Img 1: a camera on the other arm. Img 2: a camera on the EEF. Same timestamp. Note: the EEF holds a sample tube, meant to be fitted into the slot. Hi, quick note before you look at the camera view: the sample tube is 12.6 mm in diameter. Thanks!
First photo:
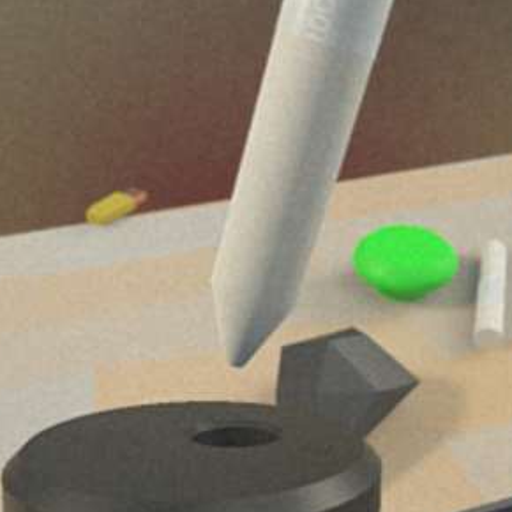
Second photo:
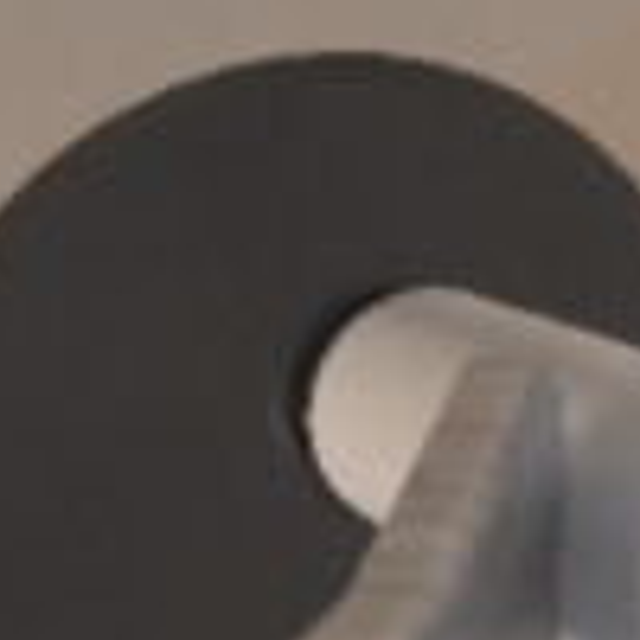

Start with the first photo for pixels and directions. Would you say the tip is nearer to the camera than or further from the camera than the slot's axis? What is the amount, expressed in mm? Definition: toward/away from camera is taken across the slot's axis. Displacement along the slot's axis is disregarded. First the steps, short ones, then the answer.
Tip at (234, 362), slot at (234, 432)
Gap along the axis ≈ 10.6 mm
Pushed straight in, it lands at (234, 432)
Its miss has a component of 0.1 px further from the camera
Scale that way ≈ 1.87 px/mm
Offset = 0.1 / 1.87 = 0.1 mm
Final answer: Further, 0.1 mm
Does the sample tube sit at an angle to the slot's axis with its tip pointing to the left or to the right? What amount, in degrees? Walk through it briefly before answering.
Tip at (234, 362)
30 mm back along its center line: (292, 160)
If it were straight, that would be at (233, 150)
The difference has a component of 57.0 px to the right
At about 7.4 px/mm, that's 57.0 / 7.4 = 7.7 mm
Its rear end leans asin(7.7 / 30) = 15° that way, so its tip points to the left
Final answer: Left, 15 degrees
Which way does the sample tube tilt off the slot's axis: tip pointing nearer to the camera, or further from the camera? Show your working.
If it were straight, the sample tube would be seen about 79° from end-on
It's seen about 67° from end-on
Its rear end leans 79 - 67 = 12° nearer to the camera, so its tip points further from the camera
Final answer: Further
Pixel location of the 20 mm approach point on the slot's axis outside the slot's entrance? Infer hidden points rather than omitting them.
(234, 298)
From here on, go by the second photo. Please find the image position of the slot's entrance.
(391, 391)
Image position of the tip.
(379, 382)
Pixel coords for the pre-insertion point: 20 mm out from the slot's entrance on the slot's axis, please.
(367, 375)
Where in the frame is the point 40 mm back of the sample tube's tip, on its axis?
(580, 482)
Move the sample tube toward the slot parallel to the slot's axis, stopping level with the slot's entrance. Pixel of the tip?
(391, 390)
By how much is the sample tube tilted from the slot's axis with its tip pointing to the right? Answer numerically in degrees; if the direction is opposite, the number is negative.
-18
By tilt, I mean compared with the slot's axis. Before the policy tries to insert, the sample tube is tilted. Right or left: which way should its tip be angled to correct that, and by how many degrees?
Right, 18 degrees
